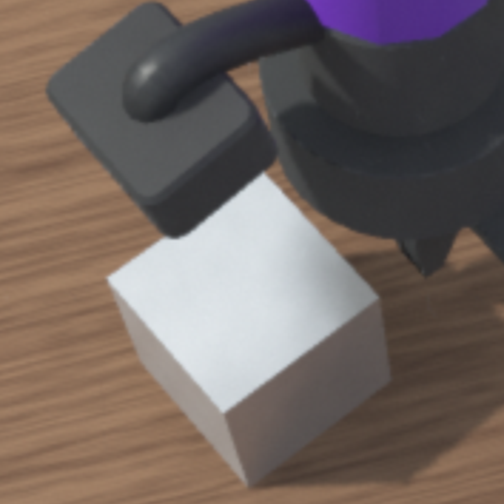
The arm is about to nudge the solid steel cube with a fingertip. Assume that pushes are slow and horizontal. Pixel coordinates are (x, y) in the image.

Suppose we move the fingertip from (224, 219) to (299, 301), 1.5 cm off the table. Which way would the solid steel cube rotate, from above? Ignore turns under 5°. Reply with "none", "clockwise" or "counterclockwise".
clockwise
